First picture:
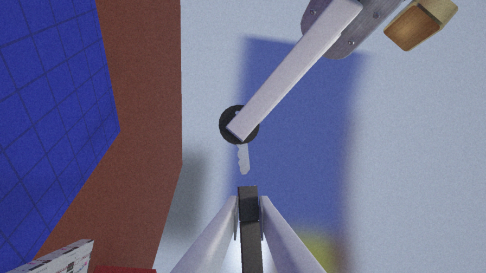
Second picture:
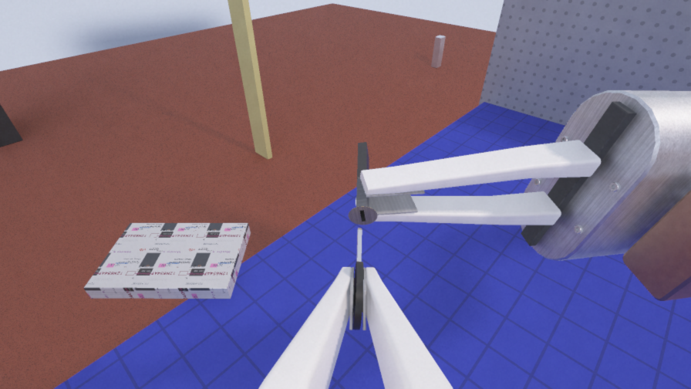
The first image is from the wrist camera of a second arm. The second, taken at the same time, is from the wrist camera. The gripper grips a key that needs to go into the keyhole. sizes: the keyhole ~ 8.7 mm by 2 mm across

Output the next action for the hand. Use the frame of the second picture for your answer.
Swing the key's tail end 2° closer to the camera, pivoting on its tip. Turn it 12° counterclockwise, as seen from its tail end. Shift the key 1.5 mm right and 1.4 mm closer to the camera. Then push it straight in.

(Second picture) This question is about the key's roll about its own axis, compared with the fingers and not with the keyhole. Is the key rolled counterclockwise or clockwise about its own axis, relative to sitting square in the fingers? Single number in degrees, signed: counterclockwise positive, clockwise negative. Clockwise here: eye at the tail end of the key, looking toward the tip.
-4
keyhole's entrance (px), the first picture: (247, 186)
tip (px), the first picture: (244, 174)
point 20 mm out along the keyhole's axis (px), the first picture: (245, 154)
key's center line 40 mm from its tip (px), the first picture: (238, 115)
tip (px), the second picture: (359, 229)
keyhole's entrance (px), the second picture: (362, 215)
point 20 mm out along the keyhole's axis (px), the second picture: (362, 249)
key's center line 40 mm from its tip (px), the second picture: (357, 310)
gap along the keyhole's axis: 7.5 mm
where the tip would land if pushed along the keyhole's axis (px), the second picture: (359, 217)
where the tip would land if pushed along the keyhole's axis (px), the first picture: (244, 186)
